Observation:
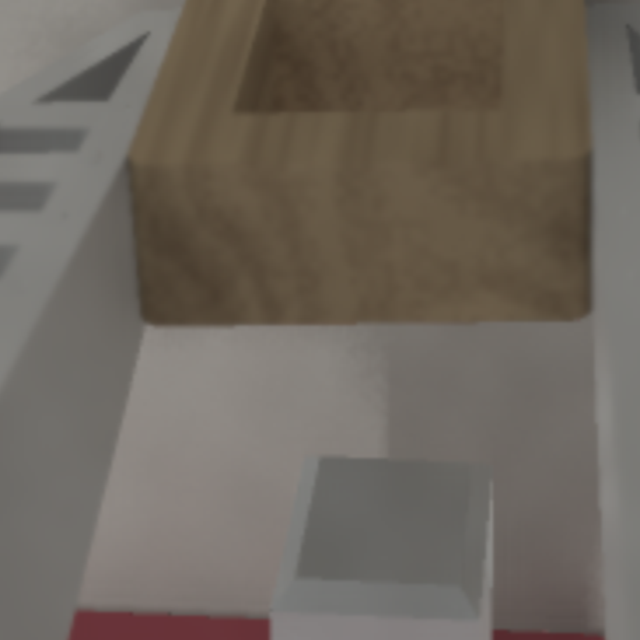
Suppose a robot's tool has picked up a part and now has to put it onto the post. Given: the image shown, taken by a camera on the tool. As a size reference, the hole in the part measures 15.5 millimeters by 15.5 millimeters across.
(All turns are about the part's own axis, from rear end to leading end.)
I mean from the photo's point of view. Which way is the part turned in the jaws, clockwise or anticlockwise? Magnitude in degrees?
0 degrees
